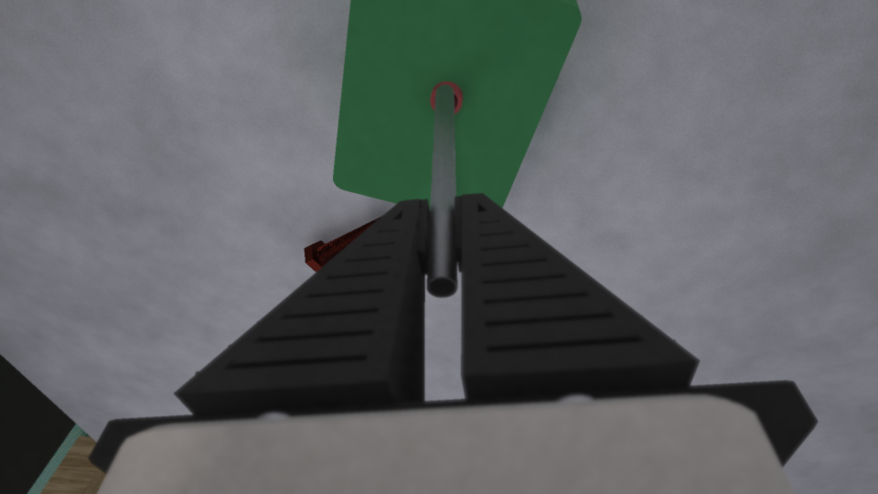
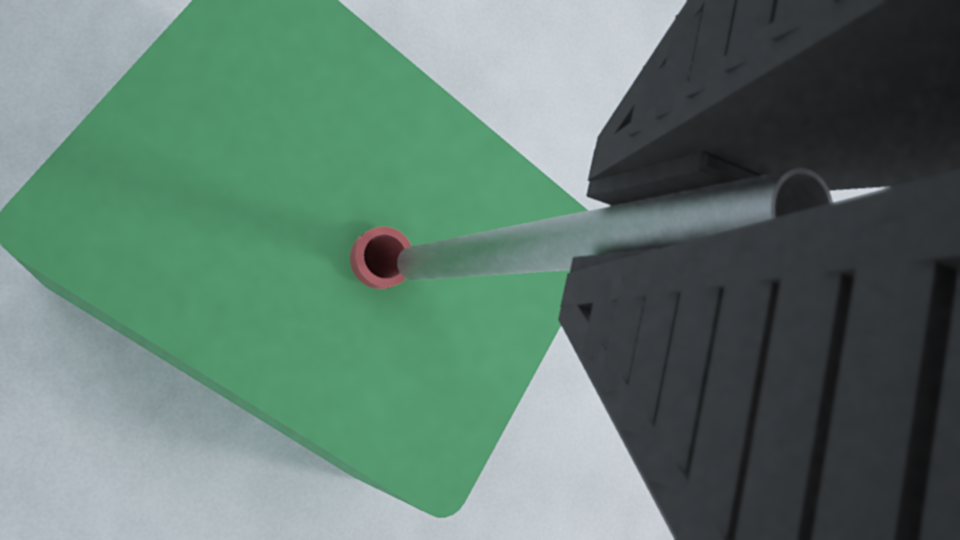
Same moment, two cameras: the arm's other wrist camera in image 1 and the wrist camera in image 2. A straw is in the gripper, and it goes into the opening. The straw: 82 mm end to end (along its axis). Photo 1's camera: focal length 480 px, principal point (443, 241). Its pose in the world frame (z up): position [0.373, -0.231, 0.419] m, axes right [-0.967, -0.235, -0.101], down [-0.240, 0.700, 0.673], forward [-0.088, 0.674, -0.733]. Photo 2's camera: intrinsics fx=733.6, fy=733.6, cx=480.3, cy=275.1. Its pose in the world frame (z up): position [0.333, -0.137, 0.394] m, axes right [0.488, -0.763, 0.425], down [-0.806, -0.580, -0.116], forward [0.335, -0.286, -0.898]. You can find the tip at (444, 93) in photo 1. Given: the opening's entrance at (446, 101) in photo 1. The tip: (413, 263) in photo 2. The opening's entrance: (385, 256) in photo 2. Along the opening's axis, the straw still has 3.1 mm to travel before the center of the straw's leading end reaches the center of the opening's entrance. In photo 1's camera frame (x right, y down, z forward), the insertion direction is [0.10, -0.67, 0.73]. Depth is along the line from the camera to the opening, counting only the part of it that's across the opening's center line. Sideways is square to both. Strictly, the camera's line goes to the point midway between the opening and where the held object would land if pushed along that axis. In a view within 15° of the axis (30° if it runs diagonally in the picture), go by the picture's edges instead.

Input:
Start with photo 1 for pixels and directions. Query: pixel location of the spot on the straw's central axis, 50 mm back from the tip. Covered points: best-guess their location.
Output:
(443, 187)

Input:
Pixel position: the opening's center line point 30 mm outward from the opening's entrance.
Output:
(435, 151)

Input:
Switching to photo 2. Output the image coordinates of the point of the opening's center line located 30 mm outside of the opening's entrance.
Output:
(454, 225)

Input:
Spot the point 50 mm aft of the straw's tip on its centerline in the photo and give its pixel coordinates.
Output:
(563, 243)

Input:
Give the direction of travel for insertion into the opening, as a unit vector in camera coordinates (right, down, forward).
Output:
[-0.42, 0.12, 0.90]

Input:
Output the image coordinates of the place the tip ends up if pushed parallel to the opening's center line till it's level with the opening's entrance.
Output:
(407, 265)

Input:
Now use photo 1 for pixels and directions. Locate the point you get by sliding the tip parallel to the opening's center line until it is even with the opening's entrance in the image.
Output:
(445, 89)

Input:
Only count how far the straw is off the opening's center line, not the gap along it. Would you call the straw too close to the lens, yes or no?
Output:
Yes

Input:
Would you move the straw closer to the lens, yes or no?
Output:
No

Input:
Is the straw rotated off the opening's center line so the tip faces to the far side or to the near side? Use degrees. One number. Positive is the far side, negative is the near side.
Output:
2

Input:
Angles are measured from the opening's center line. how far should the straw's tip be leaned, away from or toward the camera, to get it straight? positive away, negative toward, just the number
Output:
-2°

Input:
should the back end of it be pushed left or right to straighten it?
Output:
left

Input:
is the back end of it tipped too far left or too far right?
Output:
right
